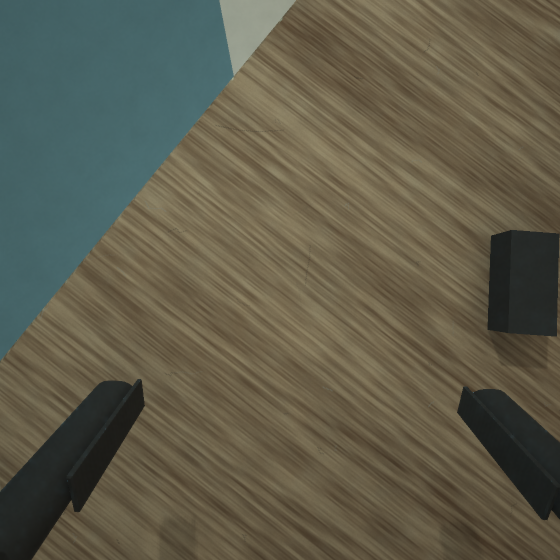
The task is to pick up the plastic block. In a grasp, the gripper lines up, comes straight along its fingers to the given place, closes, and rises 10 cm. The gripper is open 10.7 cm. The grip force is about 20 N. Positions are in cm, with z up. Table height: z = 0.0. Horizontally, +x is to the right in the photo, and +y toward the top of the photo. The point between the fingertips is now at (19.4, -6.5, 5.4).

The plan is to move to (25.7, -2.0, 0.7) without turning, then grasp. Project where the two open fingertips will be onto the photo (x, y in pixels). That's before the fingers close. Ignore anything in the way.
(314, 271) and (524, 277)

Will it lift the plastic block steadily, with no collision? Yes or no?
No

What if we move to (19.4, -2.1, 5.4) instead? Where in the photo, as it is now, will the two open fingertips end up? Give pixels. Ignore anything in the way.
(146, 263) and (455, 272)
